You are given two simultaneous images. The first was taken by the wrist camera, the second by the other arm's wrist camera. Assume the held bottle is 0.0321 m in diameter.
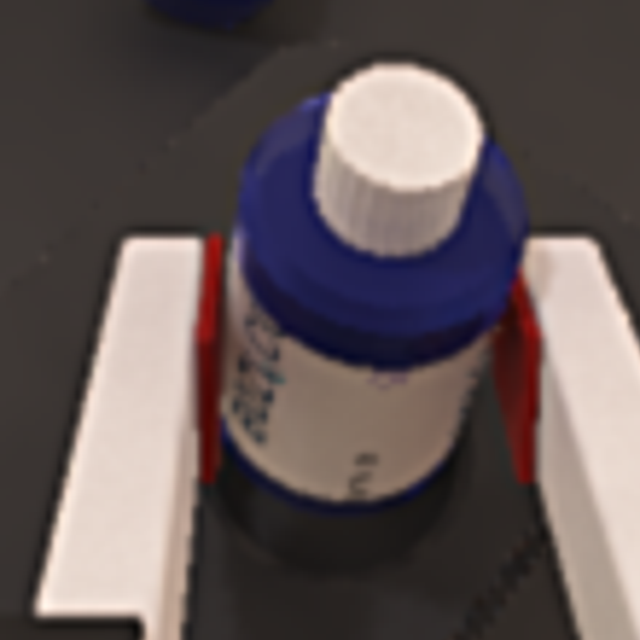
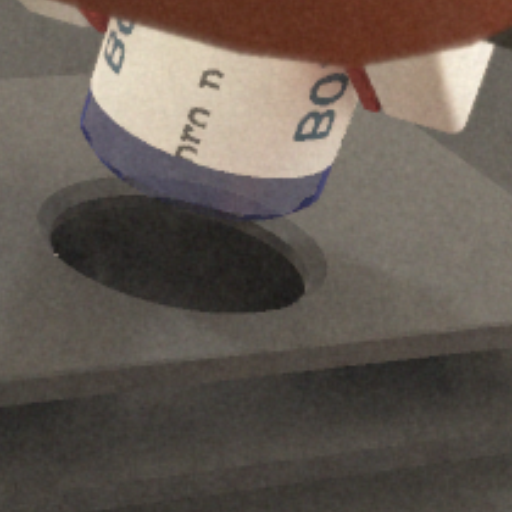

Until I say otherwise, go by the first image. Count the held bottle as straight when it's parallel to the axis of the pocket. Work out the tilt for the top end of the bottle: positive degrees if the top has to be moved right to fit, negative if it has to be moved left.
-5.7°

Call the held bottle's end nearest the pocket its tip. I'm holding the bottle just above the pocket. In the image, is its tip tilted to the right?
No

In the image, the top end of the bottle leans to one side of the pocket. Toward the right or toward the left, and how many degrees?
Toward the right, 5.7°
